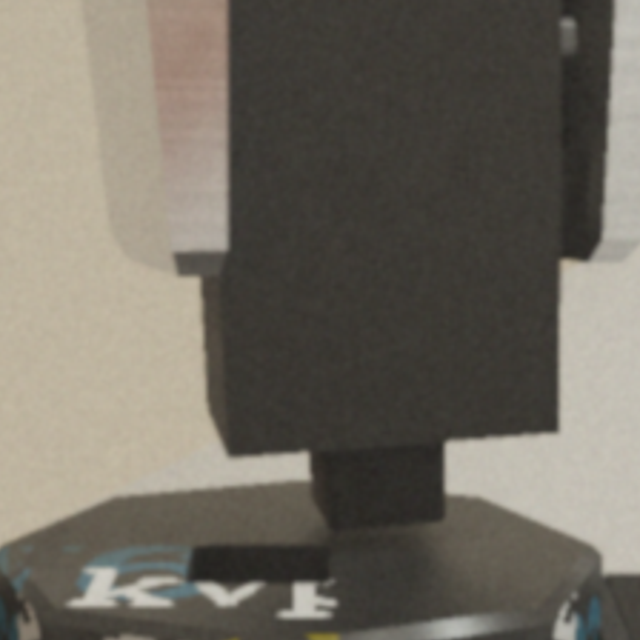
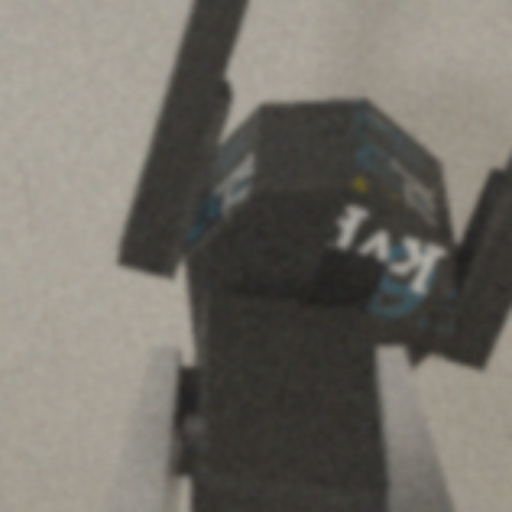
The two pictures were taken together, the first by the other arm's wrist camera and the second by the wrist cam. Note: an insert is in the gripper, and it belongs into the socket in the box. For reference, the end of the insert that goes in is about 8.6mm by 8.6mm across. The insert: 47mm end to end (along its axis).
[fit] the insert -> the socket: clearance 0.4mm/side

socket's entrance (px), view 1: [259, 563]
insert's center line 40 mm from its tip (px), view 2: [287, 493]
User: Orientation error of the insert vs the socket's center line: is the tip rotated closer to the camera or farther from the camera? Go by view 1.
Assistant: farther
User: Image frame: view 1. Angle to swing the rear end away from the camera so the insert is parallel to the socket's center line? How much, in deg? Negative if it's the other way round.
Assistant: 3
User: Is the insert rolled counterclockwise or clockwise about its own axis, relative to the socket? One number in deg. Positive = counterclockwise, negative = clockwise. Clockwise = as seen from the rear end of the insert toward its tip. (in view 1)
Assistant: 9
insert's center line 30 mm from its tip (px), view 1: [364, 90]
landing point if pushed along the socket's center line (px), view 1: [376, 525]
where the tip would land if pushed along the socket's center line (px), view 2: [273, 316]
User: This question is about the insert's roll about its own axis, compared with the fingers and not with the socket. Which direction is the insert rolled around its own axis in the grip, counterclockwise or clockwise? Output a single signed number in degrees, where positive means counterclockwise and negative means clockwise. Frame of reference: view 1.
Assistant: -10
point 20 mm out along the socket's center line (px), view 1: [258, 262]
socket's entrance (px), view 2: [349, 278]
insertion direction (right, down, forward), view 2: [0.01, -0.63, 0.78]
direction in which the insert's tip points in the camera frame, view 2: [-0.05, -0.59, 0.80]
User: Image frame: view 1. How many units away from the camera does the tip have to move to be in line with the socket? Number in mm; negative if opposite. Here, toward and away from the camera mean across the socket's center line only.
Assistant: -10.2
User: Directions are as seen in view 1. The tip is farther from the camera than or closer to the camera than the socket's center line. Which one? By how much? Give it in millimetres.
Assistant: farther, 10.2 mm
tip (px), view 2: [273, 320]
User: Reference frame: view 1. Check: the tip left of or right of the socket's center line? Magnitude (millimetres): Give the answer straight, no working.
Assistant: right, 8.1 mm
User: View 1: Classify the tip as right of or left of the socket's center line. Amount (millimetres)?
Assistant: right, 8.1 mm
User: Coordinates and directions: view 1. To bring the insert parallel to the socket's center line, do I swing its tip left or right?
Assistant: left
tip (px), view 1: [376, 510]
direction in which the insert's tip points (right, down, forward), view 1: [0.04, 0.97, 0.23]
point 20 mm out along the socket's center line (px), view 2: [354, 360]
